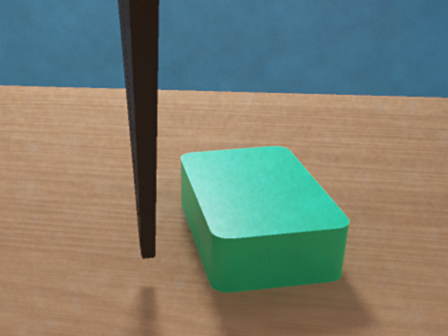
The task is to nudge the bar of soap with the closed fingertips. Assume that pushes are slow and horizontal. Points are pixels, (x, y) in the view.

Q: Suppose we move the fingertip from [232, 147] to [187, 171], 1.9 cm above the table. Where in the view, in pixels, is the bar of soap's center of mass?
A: [254, 210]

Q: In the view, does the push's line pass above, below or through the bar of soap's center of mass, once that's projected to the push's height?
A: Above it

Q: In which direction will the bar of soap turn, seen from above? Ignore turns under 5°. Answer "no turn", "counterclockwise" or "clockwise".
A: counterclockwise
